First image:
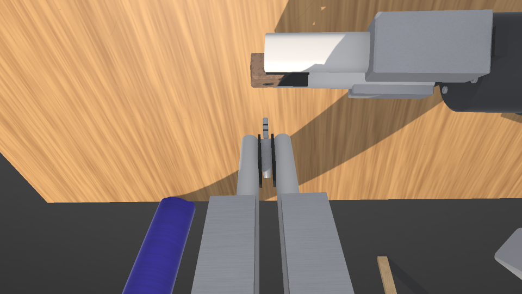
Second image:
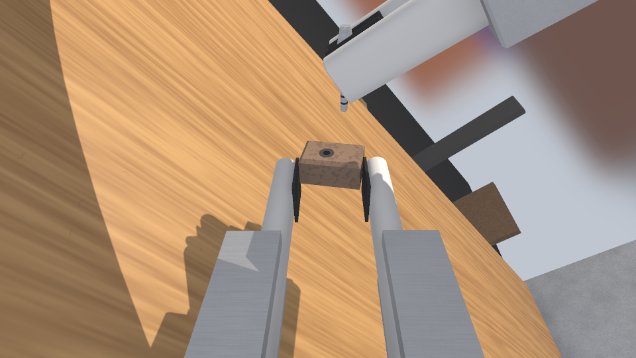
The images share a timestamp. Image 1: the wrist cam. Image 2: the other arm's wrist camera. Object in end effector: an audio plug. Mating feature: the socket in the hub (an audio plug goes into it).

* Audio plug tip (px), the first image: [265, 117]
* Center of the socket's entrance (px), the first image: [268, 84]
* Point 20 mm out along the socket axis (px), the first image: [269, 113]
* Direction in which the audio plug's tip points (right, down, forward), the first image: [-0.03, -1.00, 0.00]
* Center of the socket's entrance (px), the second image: [326, 152]
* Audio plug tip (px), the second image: [343, 110]
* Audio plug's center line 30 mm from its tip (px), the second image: [345, 49]
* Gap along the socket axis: 24 mm
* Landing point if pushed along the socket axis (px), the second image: [343, 150]
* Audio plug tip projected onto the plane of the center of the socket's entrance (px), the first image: [263, 81]

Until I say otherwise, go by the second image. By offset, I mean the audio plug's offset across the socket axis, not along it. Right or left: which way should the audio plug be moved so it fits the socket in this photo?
left

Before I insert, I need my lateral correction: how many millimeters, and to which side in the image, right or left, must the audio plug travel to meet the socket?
9 mm, left

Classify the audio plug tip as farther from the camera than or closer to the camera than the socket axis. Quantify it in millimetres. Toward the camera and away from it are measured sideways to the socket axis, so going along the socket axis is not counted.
Farther, 2 mm

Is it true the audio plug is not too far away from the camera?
No

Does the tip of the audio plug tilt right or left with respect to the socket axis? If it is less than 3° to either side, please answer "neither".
neither
